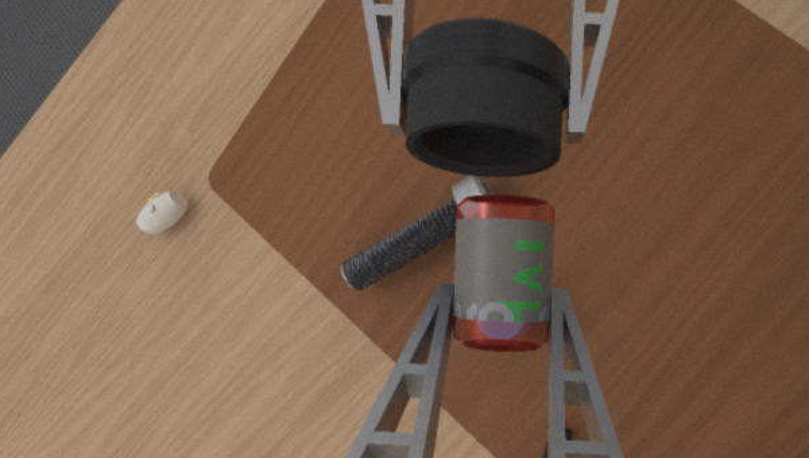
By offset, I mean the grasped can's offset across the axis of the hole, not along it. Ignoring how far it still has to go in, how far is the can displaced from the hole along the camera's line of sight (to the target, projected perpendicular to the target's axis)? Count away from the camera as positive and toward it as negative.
+3.0 mm
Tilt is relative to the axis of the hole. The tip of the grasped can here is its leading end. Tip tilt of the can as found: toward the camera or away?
As found, the tip is tilted 8.0° toward the camera.
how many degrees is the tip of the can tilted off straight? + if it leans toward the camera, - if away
+8.0°
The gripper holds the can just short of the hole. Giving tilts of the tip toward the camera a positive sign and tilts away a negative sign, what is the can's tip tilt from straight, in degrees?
+8.0°
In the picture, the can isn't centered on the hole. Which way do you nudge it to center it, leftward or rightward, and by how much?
Leftward, 6.6 mm
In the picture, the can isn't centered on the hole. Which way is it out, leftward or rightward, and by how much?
Rightward, 6.6 mm
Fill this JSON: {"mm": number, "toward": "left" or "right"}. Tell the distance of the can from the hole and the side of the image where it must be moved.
{"mm": 6.6, "toward": "left"}
